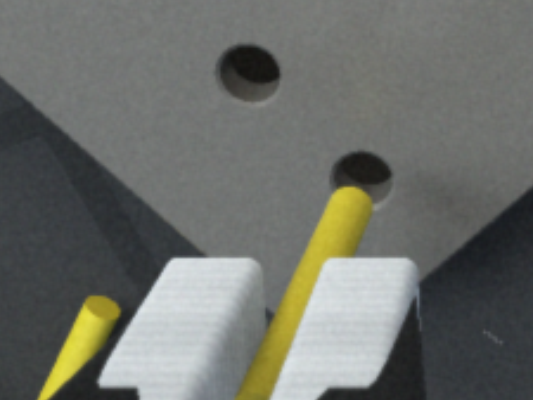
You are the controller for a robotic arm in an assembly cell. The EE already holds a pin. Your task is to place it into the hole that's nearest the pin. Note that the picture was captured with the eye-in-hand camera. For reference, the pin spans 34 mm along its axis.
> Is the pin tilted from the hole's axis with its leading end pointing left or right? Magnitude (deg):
Right, 5°

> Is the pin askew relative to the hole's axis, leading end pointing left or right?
Right

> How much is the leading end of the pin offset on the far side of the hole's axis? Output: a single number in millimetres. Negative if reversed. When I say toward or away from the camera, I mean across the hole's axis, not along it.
-1.1

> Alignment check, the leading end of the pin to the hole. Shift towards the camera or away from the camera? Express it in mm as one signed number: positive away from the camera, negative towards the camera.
1.1

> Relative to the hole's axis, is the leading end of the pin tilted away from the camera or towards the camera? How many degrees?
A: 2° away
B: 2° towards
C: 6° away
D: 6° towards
D

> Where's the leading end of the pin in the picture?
[351, 206]

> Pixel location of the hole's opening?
[363, 181]

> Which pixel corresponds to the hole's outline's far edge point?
[356, 206]

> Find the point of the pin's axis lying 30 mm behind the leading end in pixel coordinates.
[270, 382]

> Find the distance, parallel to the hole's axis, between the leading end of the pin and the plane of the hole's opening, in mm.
8.5 mm

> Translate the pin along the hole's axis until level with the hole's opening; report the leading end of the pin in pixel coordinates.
[361, 170]

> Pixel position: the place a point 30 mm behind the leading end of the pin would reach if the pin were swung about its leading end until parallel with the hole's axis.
[309, 362]
